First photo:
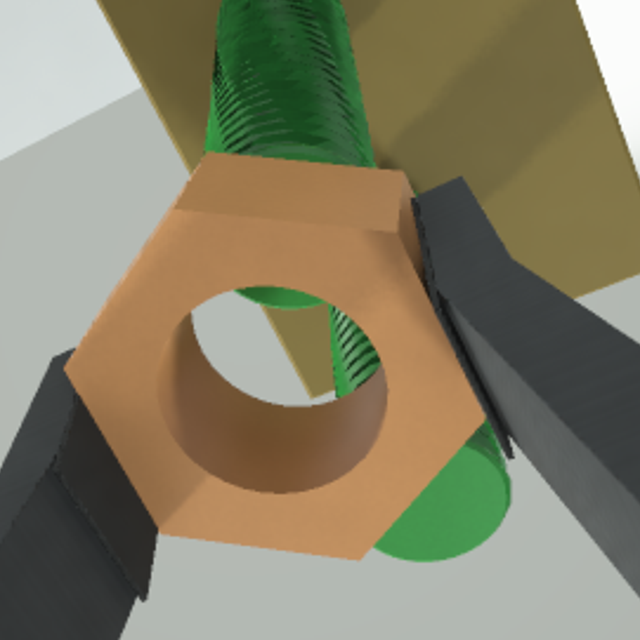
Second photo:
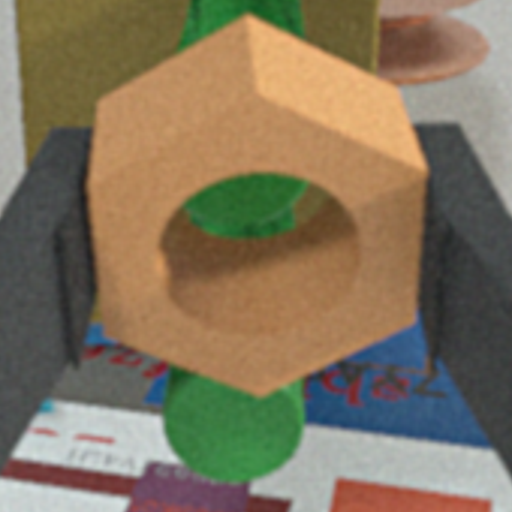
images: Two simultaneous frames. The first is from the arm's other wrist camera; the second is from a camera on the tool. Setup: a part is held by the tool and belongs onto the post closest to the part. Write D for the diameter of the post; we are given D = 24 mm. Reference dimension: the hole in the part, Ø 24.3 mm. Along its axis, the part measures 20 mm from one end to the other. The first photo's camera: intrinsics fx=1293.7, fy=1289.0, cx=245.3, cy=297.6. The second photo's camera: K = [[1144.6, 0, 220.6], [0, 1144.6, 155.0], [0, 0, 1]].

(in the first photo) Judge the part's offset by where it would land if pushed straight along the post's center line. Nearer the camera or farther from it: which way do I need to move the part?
Nearer the camera.
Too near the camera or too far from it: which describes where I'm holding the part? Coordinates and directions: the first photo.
Too far from it.
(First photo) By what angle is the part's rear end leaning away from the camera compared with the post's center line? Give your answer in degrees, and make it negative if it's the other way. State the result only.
-7
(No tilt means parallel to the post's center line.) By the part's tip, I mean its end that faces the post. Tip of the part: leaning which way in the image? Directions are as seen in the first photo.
Right
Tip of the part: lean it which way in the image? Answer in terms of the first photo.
Left
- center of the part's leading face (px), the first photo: x=292, y=315
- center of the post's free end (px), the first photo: x=291, y=232
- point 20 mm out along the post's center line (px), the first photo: x=295, y=312
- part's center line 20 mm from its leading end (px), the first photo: x=271, y=391
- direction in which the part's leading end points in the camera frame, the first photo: [0.14, -0.39, 0.91]
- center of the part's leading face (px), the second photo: x=249, y=166
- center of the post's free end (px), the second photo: x=236, y=157
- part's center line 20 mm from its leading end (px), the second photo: x=259, y=255
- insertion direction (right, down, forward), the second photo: [0.03, -0.38, 0.92]
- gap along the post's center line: 13 mm
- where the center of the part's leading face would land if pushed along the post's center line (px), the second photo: x=250, y=131
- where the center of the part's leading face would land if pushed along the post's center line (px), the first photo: x=290, y=264
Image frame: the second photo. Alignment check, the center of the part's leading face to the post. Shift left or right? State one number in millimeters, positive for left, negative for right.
2
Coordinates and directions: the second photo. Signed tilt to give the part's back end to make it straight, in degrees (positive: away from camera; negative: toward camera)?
-9°
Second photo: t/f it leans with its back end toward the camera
false
